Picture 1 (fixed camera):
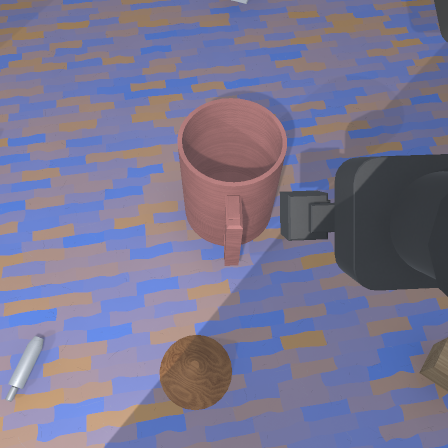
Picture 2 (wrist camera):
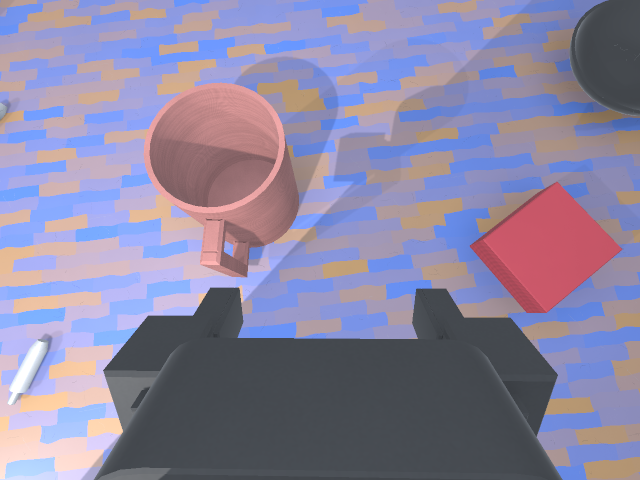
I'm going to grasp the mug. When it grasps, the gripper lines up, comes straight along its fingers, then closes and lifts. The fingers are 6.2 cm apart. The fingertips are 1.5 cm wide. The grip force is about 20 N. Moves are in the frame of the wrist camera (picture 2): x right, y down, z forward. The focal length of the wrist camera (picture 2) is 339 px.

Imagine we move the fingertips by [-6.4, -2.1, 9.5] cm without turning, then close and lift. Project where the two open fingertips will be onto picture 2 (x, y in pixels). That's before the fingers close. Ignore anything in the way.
[176, 244] and [272, 244]

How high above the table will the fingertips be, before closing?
7.5 cm

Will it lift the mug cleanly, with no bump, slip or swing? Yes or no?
Yes
